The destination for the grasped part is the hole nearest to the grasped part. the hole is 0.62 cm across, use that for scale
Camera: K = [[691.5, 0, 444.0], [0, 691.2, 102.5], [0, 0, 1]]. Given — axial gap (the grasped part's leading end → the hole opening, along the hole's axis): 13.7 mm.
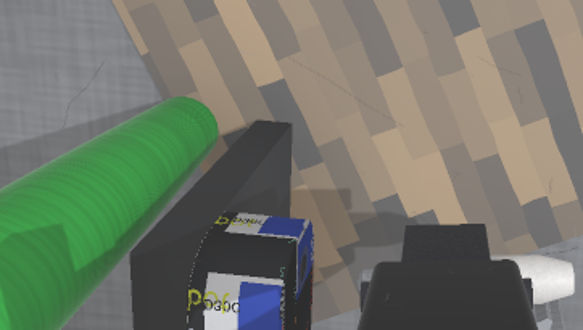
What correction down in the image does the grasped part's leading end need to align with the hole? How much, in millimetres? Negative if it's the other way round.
-1.9
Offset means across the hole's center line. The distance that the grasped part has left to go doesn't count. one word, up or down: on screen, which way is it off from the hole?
down
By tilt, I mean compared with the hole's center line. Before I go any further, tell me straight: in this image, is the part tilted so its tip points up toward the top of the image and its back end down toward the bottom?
No
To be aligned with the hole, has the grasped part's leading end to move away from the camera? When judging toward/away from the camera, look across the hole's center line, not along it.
Yes
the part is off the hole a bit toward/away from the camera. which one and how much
toward, 4.9 mm
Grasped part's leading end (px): (359, 282)
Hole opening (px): (303, 267)
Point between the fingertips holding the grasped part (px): (446, 272)
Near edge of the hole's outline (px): (300, 267)
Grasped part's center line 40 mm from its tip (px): (541, 279)
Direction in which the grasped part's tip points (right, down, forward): [-1.00, 0.02, 0.00]
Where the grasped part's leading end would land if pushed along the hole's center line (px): (297, 276)
